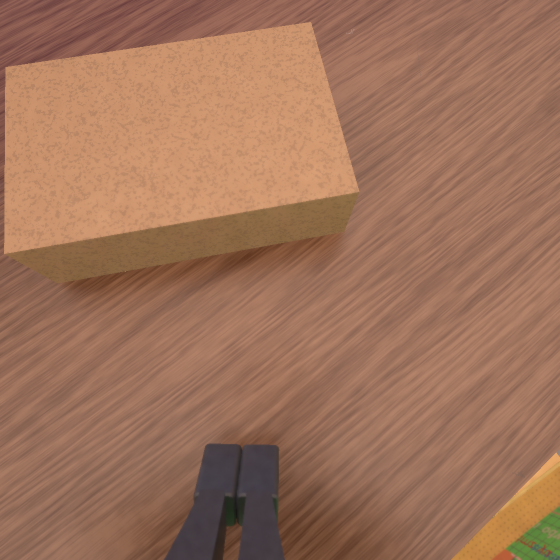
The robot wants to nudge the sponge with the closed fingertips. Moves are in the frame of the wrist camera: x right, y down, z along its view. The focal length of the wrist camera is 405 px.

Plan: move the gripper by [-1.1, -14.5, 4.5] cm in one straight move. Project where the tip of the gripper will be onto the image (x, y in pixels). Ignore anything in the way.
[224, 43]

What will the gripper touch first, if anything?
The sponge
